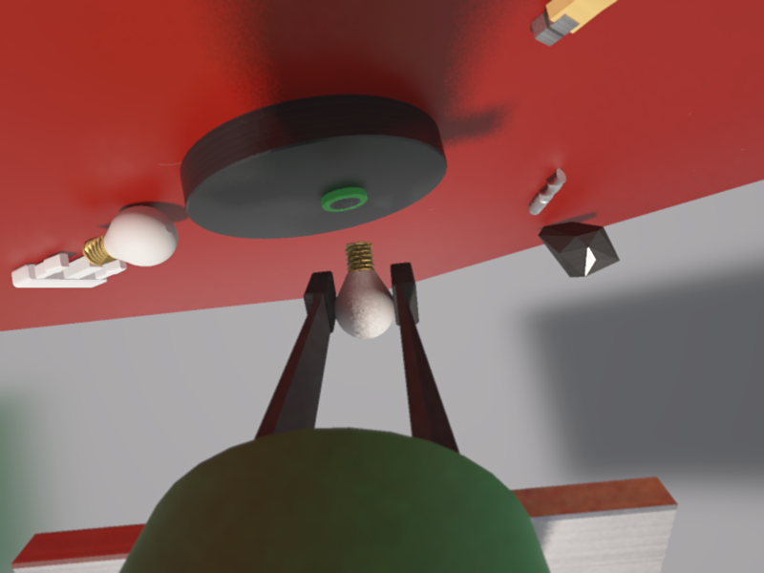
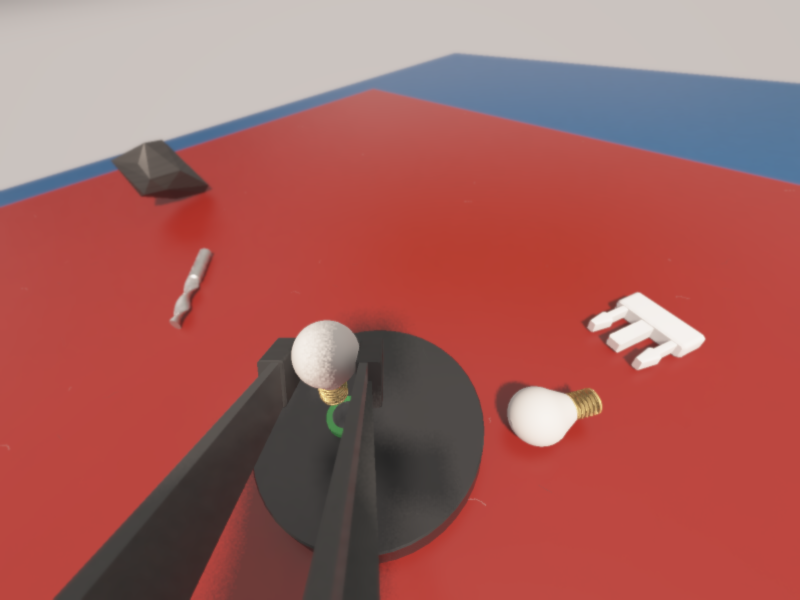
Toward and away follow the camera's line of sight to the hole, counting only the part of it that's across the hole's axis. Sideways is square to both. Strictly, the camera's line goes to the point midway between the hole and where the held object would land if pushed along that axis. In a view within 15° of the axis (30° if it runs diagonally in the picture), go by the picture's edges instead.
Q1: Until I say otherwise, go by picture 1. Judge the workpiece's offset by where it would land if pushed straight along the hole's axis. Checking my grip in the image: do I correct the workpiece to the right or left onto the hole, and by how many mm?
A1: Left, 1.7 mm

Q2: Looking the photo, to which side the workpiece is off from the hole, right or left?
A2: Right

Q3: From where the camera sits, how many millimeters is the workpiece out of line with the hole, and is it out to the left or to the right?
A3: 1.7 mm, to the right

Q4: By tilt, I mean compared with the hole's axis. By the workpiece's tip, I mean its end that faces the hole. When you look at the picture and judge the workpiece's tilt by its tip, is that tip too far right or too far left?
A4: The tip is too far right.

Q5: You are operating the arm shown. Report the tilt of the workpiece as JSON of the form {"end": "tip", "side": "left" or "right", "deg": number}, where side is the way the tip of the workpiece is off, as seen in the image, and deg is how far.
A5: {"end": "tip", "side": "right", "deg": 7}

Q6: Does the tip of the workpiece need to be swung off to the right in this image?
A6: No.
